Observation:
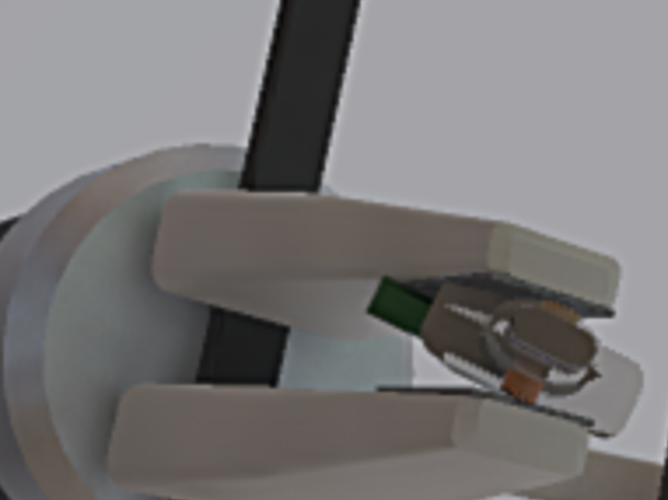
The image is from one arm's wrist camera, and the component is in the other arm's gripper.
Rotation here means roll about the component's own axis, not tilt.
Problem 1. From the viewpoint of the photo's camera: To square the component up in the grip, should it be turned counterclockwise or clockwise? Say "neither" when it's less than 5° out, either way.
counterclockwise

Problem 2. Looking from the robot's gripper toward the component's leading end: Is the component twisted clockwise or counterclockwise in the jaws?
counterclockwise

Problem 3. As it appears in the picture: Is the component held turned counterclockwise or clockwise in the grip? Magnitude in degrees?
clockwise, 15°

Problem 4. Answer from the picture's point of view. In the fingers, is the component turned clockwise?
yes
